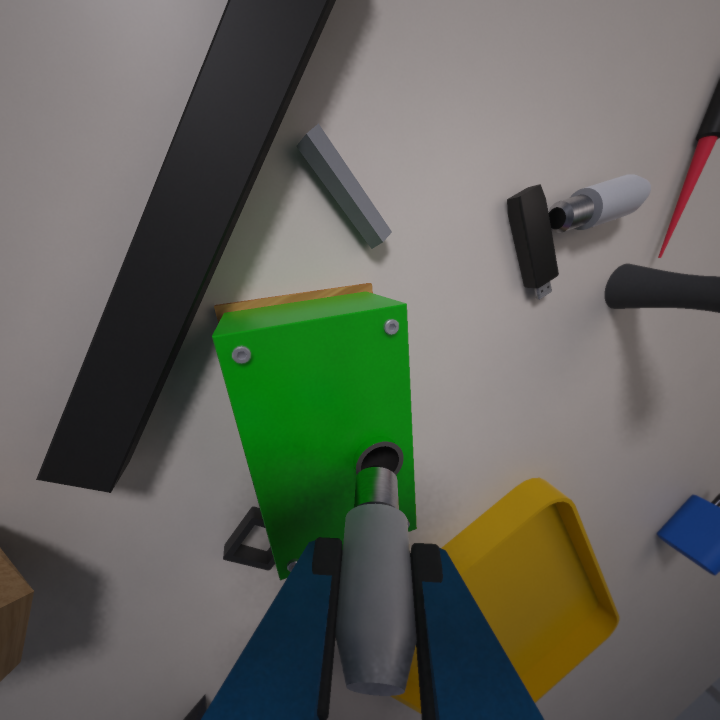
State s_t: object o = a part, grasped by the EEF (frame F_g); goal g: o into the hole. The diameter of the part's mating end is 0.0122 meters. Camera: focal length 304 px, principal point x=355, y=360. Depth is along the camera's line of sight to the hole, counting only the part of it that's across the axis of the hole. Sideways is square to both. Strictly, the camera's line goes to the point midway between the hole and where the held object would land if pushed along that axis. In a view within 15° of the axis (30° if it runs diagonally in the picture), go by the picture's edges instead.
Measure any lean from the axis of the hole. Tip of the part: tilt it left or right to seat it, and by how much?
Left by 26°

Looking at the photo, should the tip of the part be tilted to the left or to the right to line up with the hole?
To the left.

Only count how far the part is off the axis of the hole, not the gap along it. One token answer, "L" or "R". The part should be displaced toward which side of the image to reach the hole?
R

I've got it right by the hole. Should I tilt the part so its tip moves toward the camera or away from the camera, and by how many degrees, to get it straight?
Tip away from the camera, 6°

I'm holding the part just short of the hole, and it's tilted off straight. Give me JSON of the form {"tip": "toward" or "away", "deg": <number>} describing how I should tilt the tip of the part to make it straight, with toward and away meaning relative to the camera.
{"tip": "away", "deg": 6}

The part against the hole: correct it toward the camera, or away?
toward the camera

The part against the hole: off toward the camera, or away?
away
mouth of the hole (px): x=380, y=464
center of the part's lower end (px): x=376, y=474
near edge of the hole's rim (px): x=372, y=450
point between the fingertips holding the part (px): x=376, y=547
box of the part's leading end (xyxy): [362, 465, 390, 482]
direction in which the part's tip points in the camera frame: [0.06, -0.56, 0.82]
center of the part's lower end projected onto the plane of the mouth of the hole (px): x=374, y=470
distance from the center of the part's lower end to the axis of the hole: 2.7 mm
